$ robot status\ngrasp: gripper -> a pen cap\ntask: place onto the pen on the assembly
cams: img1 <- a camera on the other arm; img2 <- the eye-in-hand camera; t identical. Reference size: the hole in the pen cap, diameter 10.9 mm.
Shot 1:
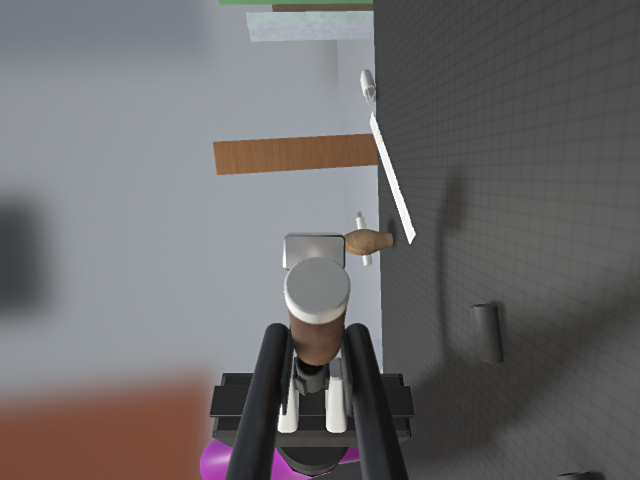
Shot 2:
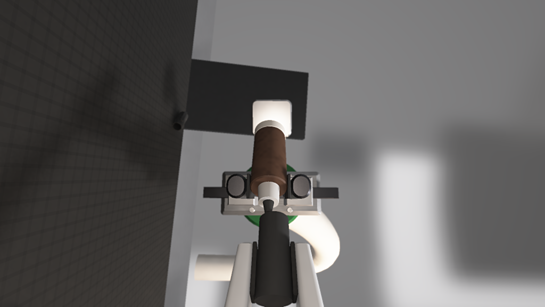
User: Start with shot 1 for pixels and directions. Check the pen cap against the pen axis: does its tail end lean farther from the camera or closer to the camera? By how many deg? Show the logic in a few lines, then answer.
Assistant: Leading end at [310, 360]
30 mm back along its center line: [312, 377]
If it were straight, that would be at [311, 381]
The difference has a component of 3.6 px farther from the camera
At about 2.17 px/mm, that's 3.6 / 2.17 = 1.7 mm
Its tail end leans asin(1.7 / 30) = 3° that way, so its leading end points closer to the camera
Answer: Farther, 3°

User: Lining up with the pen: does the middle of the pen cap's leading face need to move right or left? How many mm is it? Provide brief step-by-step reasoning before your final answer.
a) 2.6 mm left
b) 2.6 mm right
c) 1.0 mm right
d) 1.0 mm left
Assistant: Leading end at [310, 360], pen at [317, 353]
Gap along the axis ≈ 1.9 mm
Pushed straight on, it lands at [310, 359]
Its miss has a component of 6.4 px left
Scale that way ≈ 2.46 px/mm
Offset = 6.4 / 2.46 = 2.6 mm
Answer: b

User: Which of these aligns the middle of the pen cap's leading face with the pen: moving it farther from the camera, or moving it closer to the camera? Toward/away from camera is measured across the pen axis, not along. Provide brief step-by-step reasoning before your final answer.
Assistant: Shot 1: leading end at [310, 360], pen at [317, 353]
Shot 2: leading end at [274, 219], pen at [268, 212]
Let g be the gap along the axis, d the offset away from shot 1's camera, and s the offset to the right in shot 1
s ≈ -2.6 mm
In shot 1 it looks 2.6 mm out along the axis: 0.33 g - 0.94 d - 0.03 s = 2.6
In shot 2 it looks 2.7 mm out along the axis: 0.85 g - 0.53 d = 2.7
Solving: g = 1.9 mm, d = -2.0 mm
Answer: Farther
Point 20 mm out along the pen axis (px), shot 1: [317, 369]
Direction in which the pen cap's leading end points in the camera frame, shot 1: [0.01, -0.58, -0.82]
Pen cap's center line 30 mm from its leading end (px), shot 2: [273, 294]
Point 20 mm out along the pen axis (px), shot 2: [267, 259]
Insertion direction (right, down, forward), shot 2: [0.01, -0.70, 0.72]
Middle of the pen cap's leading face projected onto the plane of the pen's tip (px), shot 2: [274, 215]

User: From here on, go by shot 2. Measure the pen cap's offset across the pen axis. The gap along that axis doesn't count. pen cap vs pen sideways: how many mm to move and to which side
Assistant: 2.6 mm, left

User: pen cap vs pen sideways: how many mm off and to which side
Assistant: 2.6 mm, right
